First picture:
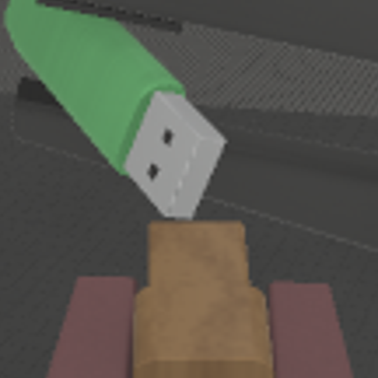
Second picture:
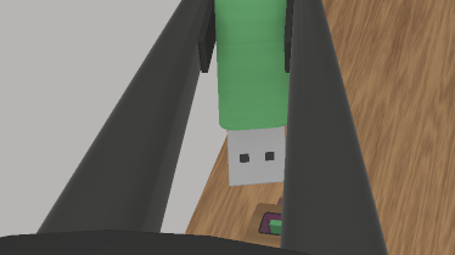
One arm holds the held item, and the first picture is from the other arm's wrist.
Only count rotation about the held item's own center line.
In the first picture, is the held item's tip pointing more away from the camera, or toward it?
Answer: Toward
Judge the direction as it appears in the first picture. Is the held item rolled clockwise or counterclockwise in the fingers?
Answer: Clockwise
